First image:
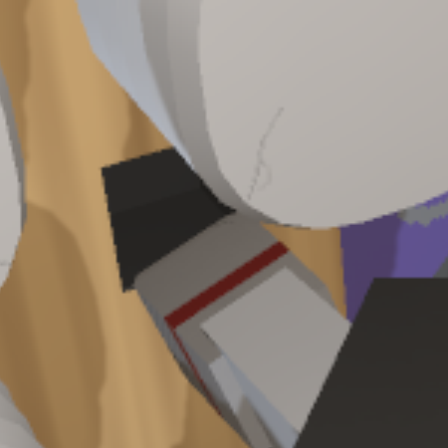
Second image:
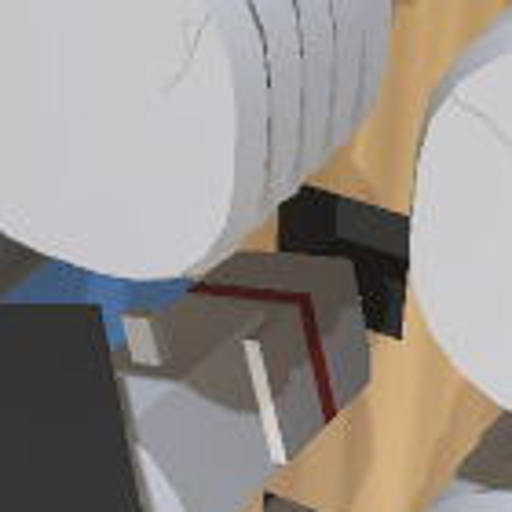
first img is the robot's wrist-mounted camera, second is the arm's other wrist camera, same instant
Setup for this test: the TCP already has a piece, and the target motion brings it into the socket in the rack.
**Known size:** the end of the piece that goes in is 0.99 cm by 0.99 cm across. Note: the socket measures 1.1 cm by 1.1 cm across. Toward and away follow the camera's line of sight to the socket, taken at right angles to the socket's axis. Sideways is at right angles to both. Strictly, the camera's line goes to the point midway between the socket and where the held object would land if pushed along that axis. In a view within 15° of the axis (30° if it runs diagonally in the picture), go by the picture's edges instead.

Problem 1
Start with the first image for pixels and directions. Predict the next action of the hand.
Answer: Tilt the piece's back end 4.0° left, pivoting on its leading end. Turn it 16.2° clockwise, as seen from its back end. Move the piece 2.2 mm right. Then push it straight in.

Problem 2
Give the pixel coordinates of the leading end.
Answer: [202, 282]

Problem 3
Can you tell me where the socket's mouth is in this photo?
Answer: [181, 210]

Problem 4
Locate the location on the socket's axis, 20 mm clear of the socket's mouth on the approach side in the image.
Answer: [293, 345]

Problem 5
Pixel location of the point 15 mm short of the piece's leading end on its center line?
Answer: [302, 383]

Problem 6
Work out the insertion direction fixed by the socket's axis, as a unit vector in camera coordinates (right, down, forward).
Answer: [-0.51, -0.58, 0.63]

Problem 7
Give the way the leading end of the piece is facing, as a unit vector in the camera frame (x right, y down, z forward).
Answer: [-0.57, -0.54, 0.61]

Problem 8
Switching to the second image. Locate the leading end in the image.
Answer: [316, 302]

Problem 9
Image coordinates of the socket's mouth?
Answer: [341, 259]

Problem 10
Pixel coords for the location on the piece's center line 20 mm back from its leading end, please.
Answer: [162, 444]

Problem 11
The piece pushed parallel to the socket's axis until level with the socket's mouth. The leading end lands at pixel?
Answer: [363, 252]

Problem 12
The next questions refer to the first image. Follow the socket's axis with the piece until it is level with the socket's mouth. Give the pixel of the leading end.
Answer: [161, 231]
